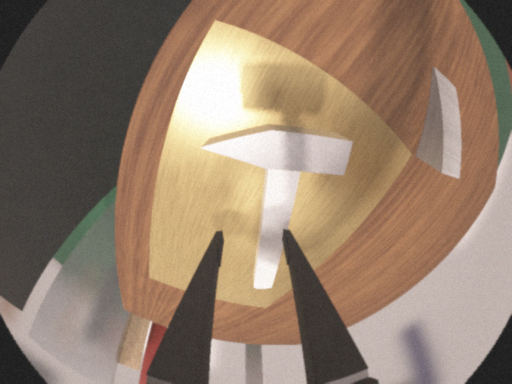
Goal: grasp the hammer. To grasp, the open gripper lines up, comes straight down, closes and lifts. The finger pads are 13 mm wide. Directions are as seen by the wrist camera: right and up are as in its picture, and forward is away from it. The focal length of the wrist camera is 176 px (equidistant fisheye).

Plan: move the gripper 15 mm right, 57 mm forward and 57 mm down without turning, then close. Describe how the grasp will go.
It swings in the fingers, since they grip too far from its center of mass.
